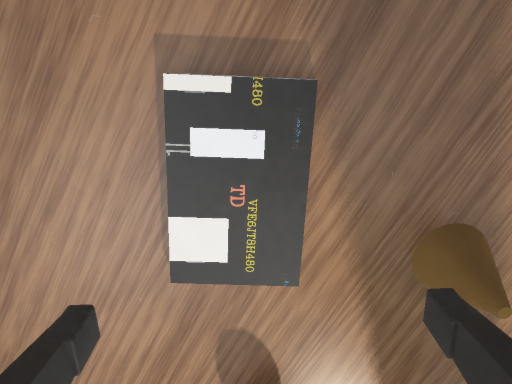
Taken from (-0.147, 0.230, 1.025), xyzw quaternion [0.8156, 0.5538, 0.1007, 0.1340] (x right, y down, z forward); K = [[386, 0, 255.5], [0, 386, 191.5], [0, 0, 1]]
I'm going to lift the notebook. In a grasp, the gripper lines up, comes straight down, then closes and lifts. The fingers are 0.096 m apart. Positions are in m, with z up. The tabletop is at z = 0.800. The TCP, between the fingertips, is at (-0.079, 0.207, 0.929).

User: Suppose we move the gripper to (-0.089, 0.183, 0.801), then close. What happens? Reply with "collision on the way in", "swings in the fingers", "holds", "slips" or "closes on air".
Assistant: collision on the way in

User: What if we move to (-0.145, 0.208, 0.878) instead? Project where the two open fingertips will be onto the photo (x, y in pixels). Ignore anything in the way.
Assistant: (62, 92) and (324, 80)

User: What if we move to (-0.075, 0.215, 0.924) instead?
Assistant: (135, 313) and (446, 298)
